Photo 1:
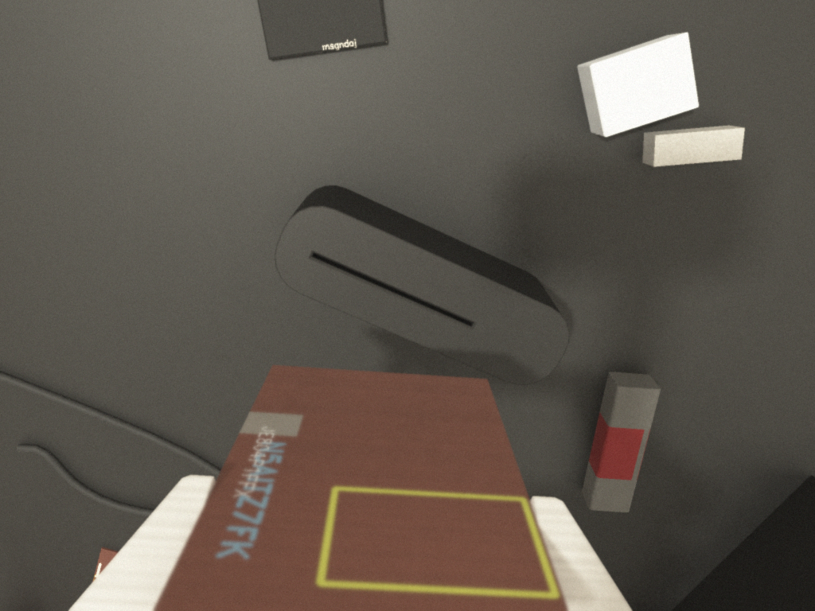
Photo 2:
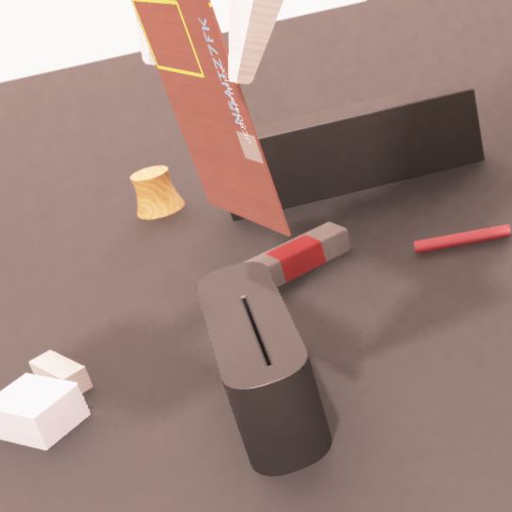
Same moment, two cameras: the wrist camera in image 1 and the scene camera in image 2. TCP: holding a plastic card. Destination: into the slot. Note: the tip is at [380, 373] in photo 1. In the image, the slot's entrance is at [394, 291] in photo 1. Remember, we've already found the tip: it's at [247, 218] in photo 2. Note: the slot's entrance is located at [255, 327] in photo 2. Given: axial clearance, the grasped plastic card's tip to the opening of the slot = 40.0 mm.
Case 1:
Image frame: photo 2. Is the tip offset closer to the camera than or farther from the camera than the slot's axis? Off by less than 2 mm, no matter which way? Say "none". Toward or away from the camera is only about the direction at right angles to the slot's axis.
none
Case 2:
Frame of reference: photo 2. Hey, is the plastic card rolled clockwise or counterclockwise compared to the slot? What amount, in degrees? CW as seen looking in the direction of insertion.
20.5° counterclockwise
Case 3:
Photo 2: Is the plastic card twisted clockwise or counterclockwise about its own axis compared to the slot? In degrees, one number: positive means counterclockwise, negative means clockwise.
20.5
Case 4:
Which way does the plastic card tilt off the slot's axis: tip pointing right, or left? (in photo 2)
right
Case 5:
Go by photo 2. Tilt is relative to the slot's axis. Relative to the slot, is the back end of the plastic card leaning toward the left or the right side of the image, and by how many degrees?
Toward the left side, 3.4 degrees
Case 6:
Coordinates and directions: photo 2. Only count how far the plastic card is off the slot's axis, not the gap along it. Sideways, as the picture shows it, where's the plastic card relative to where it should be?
Too far right
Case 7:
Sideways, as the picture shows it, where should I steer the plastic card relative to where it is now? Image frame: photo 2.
Further left
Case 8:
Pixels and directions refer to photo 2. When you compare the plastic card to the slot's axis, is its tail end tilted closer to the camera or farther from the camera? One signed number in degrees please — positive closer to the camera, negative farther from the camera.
1.0
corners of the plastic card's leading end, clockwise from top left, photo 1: [278, 364], [481, 378], [481, 381], [278, 368]
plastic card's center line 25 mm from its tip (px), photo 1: [378, 420]
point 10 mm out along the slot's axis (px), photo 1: [393, 302]
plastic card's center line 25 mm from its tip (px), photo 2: [222, 150]
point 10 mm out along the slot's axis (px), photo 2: [247, 303]
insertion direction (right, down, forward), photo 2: [0.16, 0.87, 0.46]
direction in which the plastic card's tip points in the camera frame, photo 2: [0.21, 0.85, 0.49]
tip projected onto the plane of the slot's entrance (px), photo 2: [277, 319]
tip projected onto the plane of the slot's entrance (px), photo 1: [385, 314]
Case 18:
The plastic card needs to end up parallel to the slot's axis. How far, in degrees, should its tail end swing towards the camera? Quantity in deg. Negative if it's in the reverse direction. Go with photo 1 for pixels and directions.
-3.5
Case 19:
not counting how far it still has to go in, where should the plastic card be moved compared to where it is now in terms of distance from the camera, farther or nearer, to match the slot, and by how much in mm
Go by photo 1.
nearer, 7.9 mm
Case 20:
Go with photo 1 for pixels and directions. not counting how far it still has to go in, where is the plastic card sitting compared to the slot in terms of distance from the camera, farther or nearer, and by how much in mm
farther, 7.9 mm
